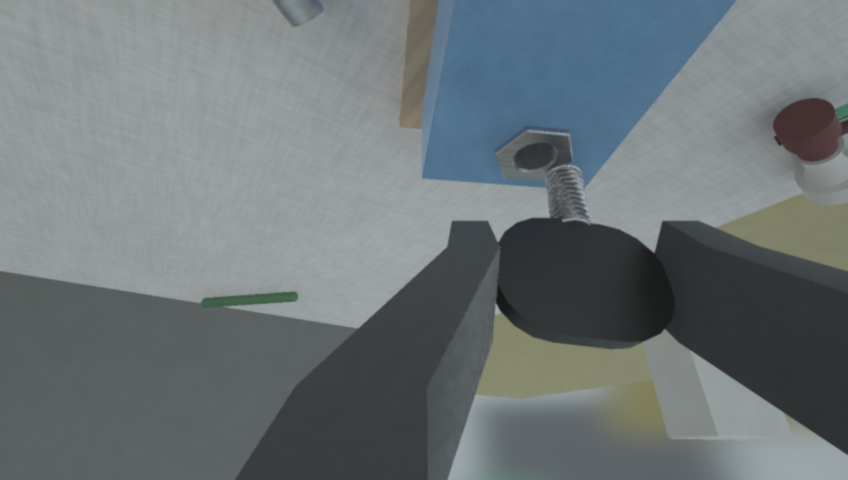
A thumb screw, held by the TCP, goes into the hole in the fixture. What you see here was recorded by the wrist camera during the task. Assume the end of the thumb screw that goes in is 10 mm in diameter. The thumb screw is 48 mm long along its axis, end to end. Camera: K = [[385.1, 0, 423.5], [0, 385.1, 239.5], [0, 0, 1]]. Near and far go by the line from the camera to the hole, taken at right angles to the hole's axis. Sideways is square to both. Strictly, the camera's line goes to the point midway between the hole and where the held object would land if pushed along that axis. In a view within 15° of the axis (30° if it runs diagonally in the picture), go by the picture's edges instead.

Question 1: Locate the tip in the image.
[563, 175]
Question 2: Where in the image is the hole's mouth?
[534, 158]
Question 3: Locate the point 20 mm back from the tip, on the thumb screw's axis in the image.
[572, 235]
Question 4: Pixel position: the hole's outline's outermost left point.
[514, 163]
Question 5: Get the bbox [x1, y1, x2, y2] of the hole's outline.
[514, 144, 555, 171]
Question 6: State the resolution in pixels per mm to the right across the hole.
3.9
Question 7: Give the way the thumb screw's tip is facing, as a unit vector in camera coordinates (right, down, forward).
[0.08, -0.85, 0.52]
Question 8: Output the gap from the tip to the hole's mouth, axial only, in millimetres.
2.1
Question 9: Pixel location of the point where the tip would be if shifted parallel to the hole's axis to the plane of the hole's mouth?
[561, 169]
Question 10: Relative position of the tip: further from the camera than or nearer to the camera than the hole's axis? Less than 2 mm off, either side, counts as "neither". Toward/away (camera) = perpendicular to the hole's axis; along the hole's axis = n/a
Further
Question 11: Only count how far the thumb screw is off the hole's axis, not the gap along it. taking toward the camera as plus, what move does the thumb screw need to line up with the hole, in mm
+7.9 mm
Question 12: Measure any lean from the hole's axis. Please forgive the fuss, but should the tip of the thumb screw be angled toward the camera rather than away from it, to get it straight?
Yes
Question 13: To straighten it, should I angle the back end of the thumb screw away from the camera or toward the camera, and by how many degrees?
Away from the camera, 4 degrees
